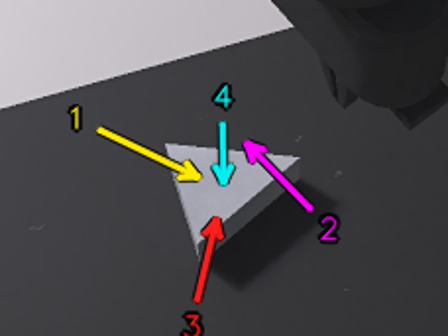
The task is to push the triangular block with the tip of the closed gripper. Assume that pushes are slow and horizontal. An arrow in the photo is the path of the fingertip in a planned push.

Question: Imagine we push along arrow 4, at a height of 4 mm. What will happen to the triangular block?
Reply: It slides along with almost no turn.
